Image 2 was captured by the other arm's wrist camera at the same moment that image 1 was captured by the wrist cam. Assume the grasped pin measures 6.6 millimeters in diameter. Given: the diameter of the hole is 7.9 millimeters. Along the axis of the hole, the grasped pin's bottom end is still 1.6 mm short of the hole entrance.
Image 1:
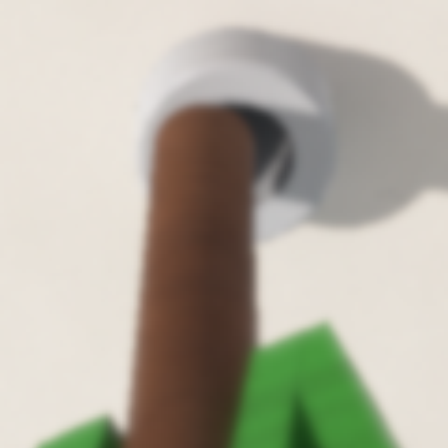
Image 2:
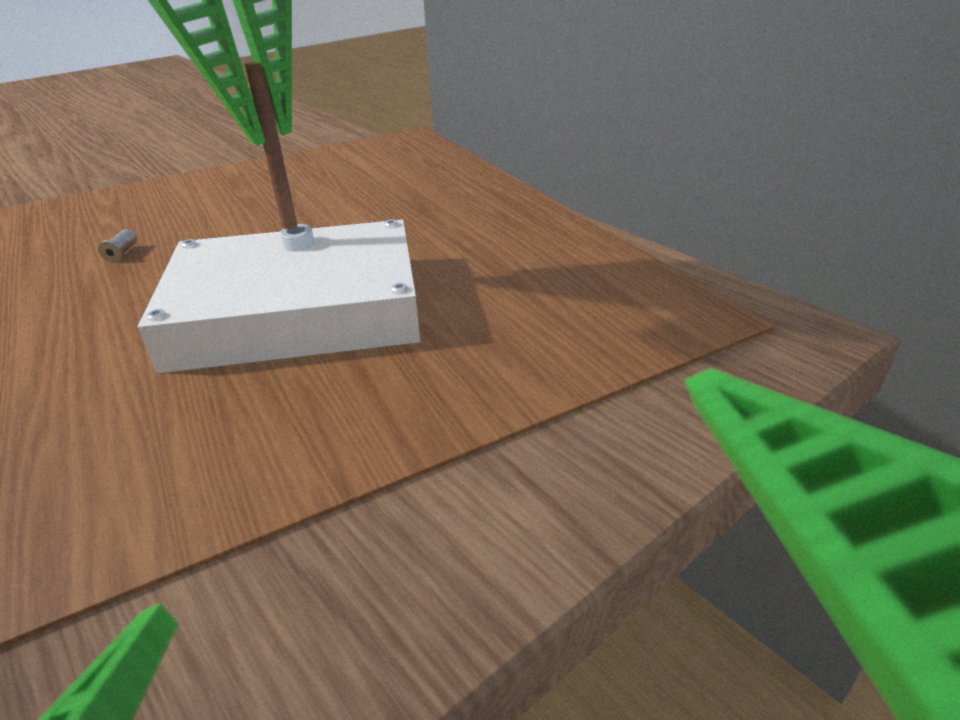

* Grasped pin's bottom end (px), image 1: (203, 149)
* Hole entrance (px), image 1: (236, 157)
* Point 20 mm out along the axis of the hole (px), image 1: (239, 303)
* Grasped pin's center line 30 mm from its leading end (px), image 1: (196, 371)
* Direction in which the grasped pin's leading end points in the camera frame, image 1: [-0.09, -0.28, 0.95]
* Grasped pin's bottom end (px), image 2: (289, 226)
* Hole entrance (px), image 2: (295, 230)
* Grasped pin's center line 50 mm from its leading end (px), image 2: (262, 102)
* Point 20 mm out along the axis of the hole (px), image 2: (286, 184)
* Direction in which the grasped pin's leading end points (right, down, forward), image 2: [0.05, 0.83, 0.55]
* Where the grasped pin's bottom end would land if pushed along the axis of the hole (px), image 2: (290, 229)
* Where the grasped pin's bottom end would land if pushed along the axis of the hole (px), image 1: (203, 139)

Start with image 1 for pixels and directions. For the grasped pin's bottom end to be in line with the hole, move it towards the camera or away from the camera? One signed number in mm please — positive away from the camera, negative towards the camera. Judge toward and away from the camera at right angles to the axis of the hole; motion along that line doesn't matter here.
1.3

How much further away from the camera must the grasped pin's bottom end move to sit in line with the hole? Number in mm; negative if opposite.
1.3

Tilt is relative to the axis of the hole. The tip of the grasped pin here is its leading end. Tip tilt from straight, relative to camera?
2° away from the camera.

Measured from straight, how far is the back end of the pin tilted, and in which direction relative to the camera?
2°, toward the camera

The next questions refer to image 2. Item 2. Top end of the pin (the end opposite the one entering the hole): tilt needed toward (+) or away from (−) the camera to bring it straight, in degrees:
2°

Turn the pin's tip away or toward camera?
away

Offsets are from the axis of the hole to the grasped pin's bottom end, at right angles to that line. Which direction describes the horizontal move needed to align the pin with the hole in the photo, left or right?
Right
